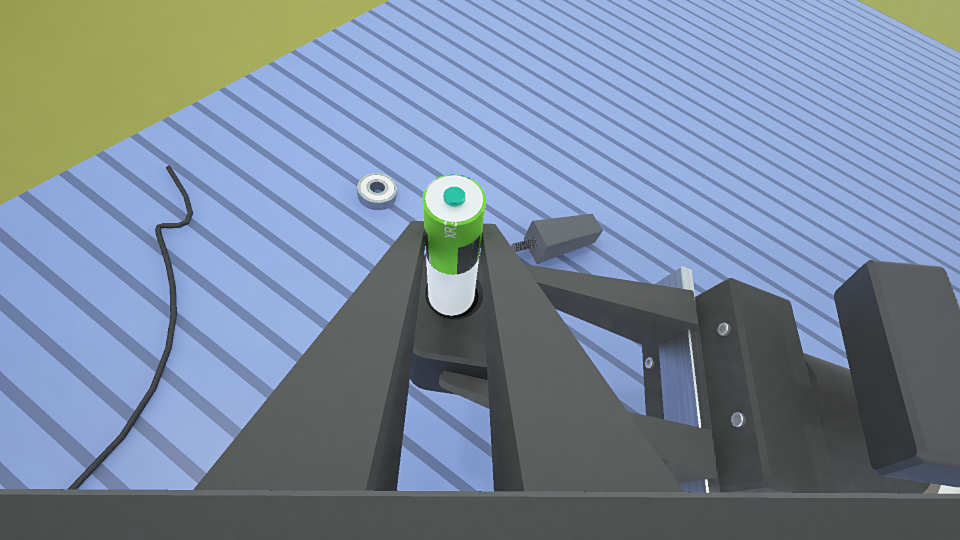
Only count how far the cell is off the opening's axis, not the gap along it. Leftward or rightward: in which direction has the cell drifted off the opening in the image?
Leftward

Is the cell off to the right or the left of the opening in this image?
The left

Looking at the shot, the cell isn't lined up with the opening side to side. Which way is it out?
Left

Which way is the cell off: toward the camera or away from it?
Toward the camera, 1.6 mm.

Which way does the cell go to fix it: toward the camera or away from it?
Away from the camera, 1.6 mm.

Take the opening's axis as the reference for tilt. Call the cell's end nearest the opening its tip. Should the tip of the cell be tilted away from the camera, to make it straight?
No

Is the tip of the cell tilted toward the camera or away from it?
away
